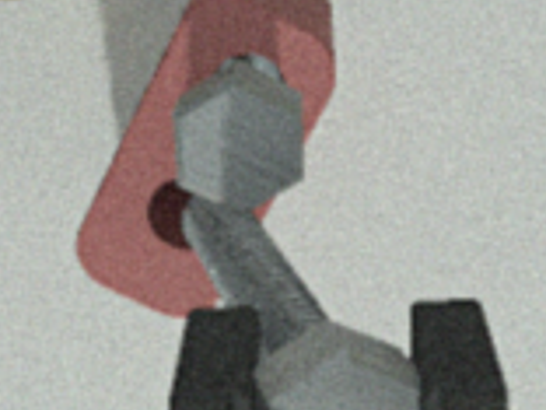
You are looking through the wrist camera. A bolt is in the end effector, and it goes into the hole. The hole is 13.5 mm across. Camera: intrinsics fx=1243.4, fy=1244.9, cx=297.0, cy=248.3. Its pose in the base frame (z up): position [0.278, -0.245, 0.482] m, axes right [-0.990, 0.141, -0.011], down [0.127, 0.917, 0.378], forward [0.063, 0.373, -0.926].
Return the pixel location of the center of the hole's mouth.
(185, 214)
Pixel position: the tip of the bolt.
(215, 217)
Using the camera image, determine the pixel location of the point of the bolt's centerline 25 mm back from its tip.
(248, 270)
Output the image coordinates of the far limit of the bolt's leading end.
(209, 248)
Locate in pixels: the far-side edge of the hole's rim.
(177, 249)
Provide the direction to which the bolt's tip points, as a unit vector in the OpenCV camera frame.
[-0.26, -0.35, 0.90]
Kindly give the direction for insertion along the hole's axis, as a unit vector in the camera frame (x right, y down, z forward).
[0.01, -0.38, 0.93]
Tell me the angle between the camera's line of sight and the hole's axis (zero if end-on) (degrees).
21
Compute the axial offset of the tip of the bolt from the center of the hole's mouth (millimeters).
1.6
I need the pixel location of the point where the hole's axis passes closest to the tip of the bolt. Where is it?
(184, 217)
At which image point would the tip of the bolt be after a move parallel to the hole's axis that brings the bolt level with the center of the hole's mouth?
(216, 214)
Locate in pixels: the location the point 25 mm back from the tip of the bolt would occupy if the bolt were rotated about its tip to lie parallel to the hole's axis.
(204, 275)
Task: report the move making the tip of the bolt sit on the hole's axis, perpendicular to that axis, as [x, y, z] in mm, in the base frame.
[5.3, -0.7, 0.0]
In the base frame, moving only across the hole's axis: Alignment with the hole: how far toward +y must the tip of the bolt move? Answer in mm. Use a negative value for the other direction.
-0.7
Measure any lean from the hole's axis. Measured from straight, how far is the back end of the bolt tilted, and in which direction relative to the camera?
5°, toward the camera
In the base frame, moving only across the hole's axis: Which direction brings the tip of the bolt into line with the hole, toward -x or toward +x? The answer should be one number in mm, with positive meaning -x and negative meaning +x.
-5.3
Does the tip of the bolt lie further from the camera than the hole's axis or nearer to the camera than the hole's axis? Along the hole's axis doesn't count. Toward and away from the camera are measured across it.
Nearer
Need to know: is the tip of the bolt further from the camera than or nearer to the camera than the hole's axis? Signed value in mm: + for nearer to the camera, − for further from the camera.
1.3
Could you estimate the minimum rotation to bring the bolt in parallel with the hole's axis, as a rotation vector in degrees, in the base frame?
[1, 16, 0]
